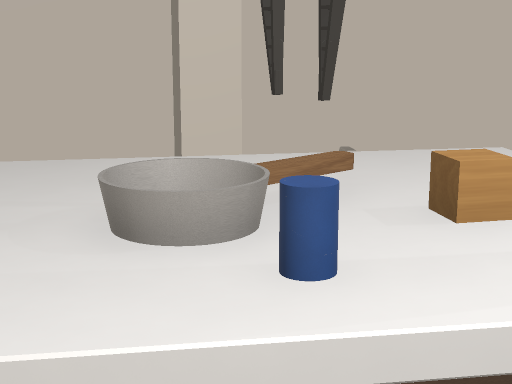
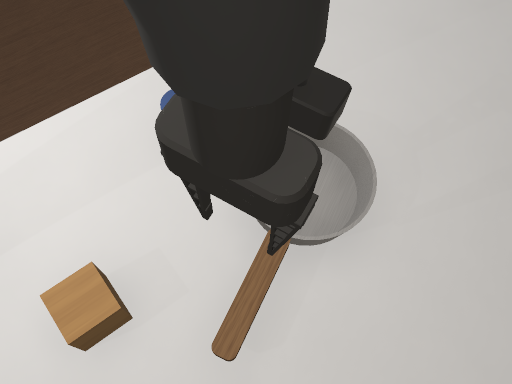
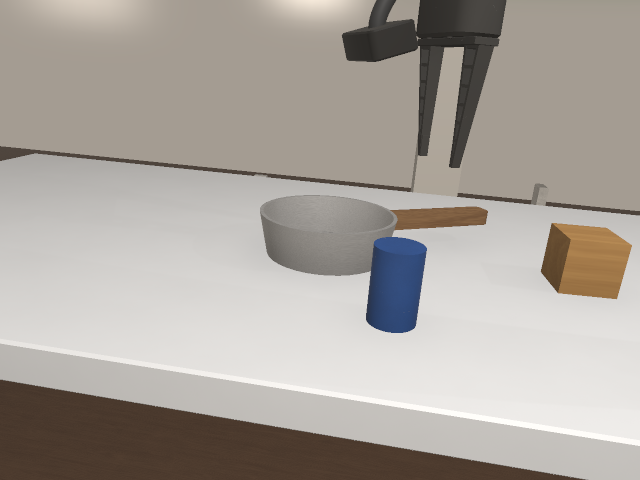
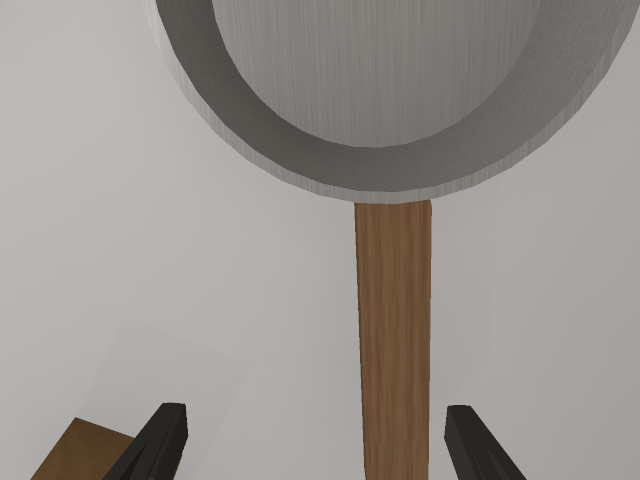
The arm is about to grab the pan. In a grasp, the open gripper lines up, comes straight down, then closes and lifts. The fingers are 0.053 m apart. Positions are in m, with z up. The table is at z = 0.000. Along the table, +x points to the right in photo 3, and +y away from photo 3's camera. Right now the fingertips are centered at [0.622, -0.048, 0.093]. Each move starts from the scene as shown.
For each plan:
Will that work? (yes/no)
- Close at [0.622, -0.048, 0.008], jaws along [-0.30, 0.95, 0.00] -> no
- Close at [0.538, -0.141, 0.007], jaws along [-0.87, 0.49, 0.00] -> no
